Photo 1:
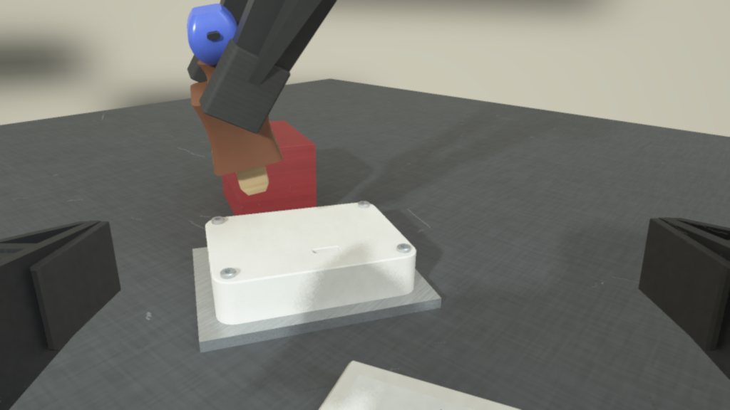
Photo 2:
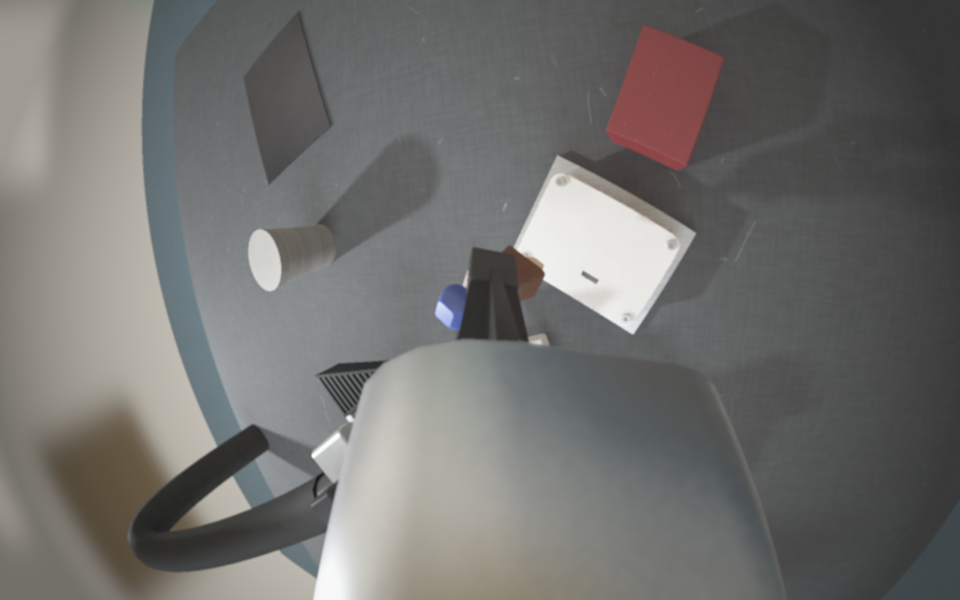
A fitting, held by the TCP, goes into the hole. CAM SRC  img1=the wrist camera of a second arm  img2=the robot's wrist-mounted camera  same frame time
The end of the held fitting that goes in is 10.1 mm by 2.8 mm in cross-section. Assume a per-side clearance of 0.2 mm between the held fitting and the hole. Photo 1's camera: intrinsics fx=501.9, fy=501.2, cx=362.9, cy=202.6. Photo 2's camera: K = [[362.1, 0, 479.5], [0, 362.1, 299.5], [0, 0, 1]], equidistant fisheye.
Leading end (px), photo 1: (256, 191)
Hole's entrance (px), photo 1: (326, 249)
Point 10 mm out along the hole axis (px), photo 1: (325, 226)
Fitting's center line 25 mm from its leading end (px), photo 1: (240, 131)
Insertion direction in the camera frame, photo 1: [-0.02, 0.93, 0.37]
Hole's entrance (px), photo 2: (589, 277)
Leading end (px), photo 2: (538, 261)
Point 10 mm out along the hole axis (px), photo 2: (587, 281)
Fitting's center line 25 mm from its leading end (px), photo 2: (508, 278)
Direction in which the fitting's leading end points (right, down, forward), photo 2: [0.65, -0.37, 0.67]
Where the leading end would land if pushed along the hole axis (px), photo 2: (551, 252)
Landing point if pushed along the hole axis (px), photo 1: (260, 257)
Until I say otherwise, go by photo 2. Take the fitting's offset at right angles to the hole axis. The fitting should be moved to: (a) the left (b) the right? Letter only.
b
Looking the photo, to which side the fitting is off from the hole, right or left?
Left
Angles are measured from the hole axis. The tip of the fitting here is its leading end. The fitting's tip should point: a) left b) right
a
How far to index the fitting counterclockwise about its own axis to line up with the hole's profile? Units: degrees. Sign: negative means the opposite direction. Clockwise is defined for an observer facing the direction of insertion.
3
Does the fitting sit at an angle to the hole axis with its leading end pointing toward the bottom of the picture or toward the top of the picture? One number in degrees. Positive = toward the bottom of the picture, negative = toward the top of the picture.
-8
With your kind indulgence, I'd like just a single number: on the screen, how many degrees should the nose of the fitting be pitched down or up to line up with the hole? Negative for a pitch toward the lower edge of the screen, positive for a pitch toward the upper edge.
-8°
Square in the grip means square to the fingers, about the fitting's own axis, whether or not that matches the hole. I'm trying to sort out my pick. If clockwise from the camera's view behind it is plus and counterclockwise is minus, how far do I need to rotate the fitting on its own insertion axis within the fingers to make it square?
-6°
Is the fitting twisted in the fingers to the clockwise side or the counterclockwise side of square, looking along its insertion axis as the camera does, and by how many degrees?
the clockwise side, 6 degrees
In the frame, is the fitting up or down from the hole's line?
It's up from the line in the frame.
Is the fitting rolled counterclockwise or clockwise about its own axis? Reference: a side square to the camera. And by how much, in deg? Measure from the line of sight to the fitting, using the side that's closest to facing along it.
29° counterclockwise
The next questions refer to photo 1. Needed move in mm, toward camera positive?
-3.8 mm
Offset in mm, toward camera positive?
3.8 mm
